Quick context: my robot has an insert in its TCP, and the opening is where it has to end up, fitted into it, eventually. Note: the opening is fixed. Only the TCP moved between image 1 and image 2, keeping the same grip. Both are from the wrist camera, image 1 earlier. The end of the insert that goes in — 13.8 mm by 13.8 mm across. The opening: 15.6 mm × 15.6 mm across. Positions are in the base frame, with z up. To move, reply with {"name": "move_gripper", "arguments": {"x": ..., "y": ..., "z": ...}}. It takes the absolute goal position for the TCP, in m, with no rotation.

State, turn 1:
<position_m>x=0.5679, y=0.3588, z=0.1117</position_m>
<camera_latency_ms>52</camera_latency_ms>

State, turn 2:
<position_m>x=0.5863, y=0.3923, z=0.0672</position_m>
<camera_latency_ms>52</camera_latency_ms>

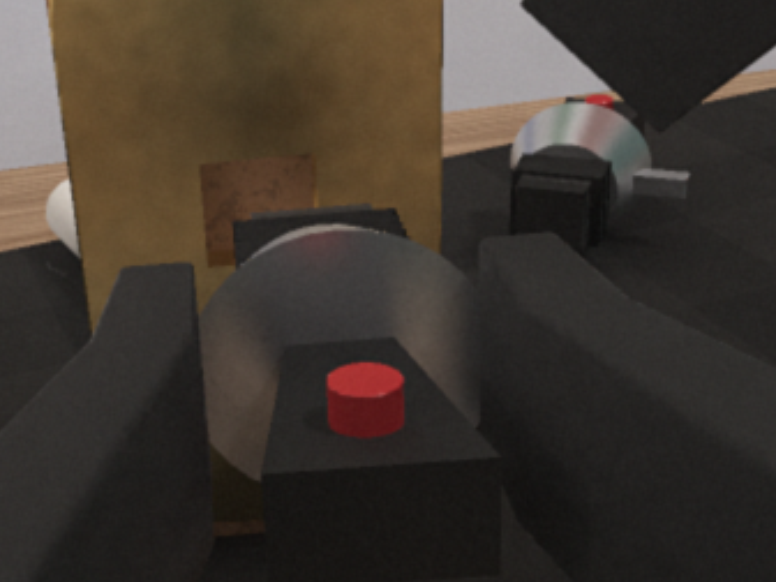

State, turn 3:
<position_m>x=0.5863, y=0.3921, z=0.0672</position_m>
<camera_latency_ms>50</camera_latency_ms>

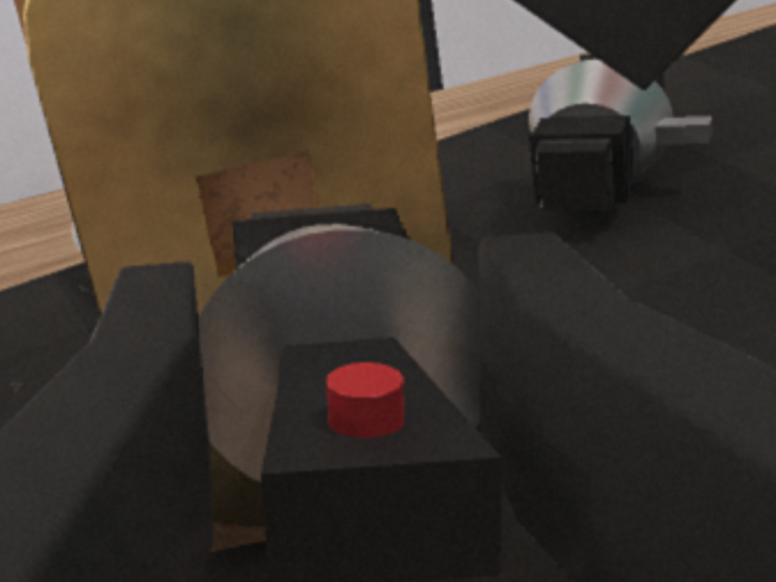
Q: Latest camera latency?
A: 50 ms
